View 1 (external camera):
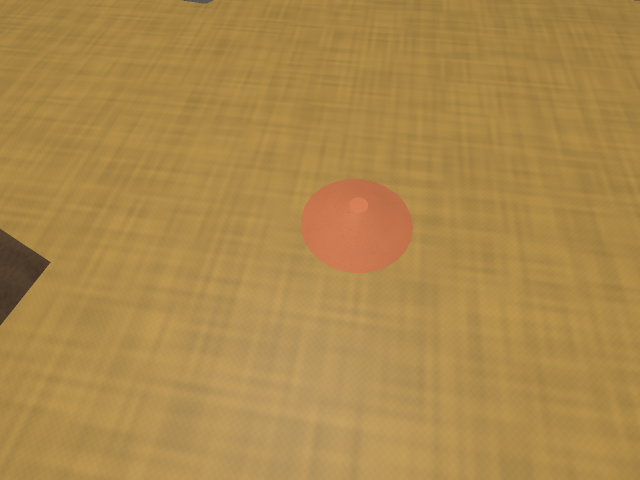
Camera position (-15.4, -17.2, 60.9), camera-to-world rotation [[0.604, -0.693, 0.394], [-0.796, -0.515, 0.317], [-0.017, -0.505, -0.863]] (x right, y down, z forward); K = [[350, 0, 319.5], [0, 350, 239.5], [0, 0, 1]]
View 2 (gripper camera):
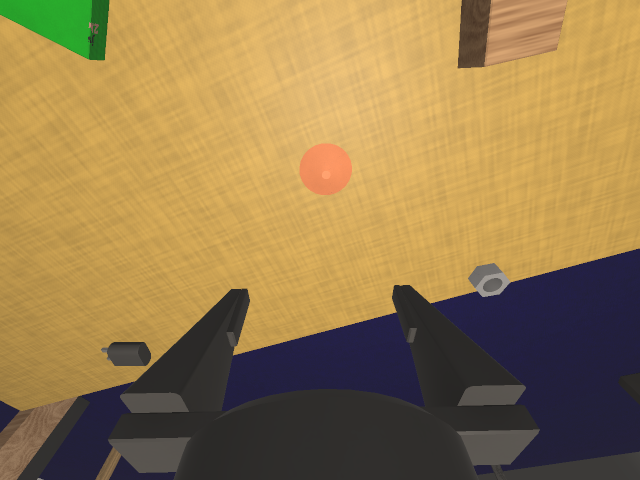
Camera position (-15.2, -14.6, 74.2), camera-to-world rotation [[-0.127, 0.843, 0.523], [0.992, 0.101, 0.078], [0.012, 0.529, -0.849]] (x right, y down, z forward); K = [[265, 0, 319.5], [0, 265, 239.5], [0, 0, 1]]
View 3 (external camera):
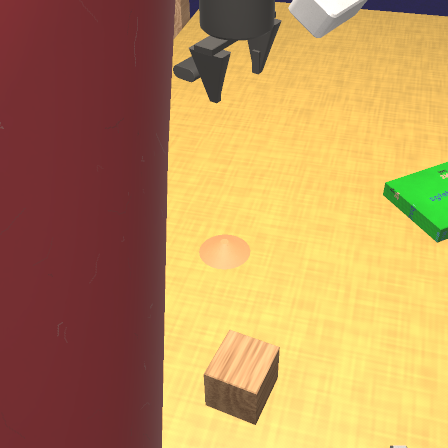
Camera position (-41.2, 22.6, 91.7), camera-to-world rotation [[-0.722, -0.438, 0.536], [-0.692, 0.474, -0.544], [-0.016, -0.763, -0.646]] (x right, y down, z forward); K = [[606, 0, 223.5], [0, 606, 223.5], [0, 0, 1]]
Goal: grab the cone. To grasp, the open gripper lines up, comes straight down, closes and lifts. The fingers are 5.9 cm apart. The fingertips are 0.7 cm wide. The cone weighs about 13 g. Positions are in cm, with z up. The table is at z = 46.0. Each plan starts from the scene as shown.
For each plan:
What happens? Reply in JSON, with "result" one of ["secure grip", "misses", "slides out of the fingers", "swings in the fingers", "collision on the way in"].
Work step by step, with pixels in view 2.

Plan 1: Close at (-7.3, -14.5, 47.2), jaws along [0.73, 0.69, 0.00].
Open fingertips: (289, 140) and (324, 187)
Their height above the table: 1.2 cm
Way in: clear.
The fingers overlap it by 0.2 cm from their tips.
They meet a corner or a slope.
That's too steep for friction to hold.
Answer: {"result": "slides out of the fingers"}

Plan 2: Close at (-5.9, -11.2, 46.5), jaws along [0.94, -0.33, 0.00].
Open fingertips: (324, 203) and (350, 155)
Their height above the table: 0.5 cm
Way in: clear.
The fingers overlap it by 0.5 cm from their tips.
They meet a corner or a slope.
That's too steep for friction to hold.
Answer: {"result": "slides out of the fingers"}
